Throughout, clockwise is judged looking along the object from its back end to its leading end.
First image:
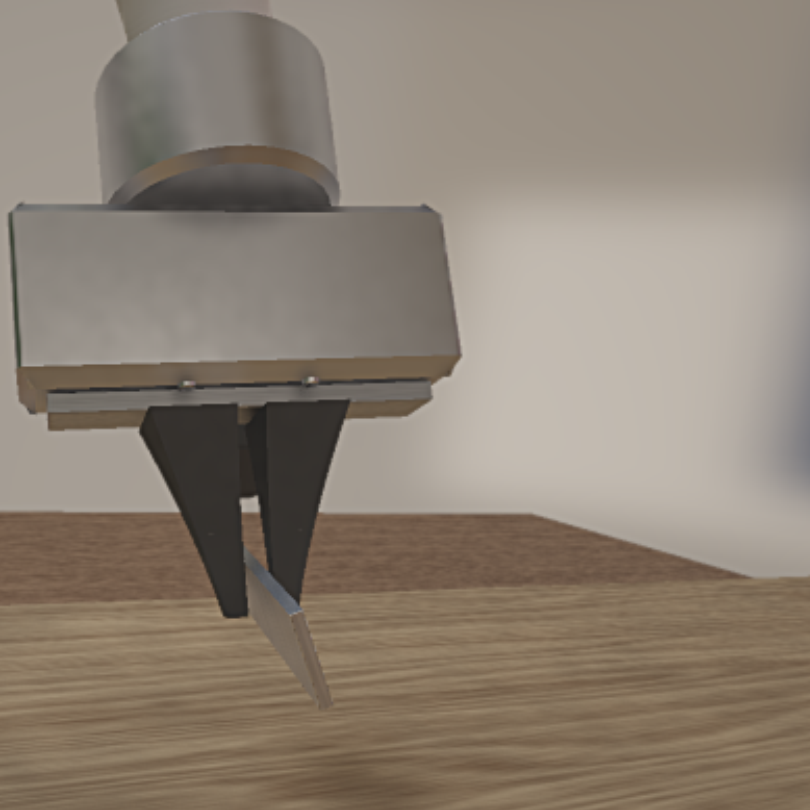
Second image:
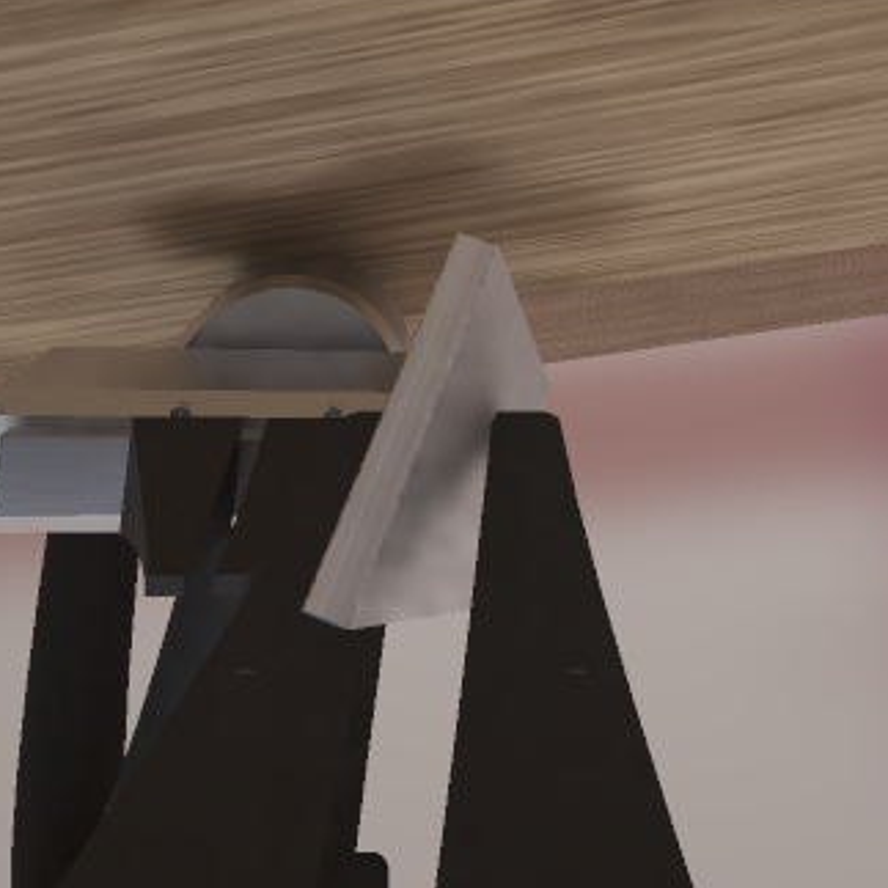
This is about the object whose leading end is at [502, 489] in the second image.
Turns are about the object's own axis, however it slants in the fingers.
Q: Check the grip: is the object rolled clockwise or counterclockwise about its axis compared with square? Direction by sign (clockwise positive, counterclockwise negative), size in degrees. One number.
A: 18
